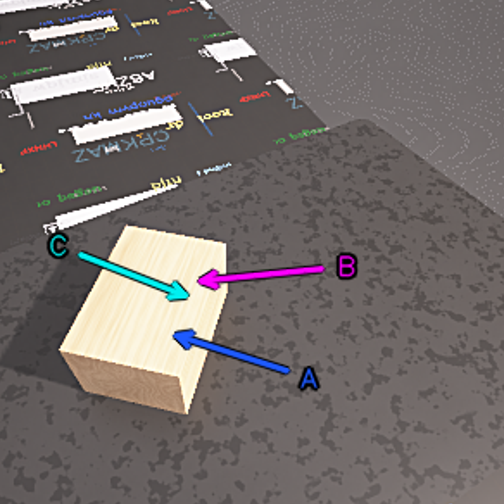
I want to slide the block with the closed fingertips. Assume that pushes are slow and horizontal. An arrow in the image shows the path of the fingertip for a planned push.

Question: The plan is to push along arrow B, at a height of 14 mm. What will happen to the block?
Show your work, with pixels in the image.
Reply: The push goes from [321, 268] to [201, 280].
In the image, it goes mostly left.
The center of mass is at [155, 317]. Projected to the push's height, it's at [156, 321].
The push's line passes above the center of mass.
Pushing left, above the center of mass, turns it counterclockwise.
Answer: It slides, and turns counterclockwise by about 20° (seen from above).
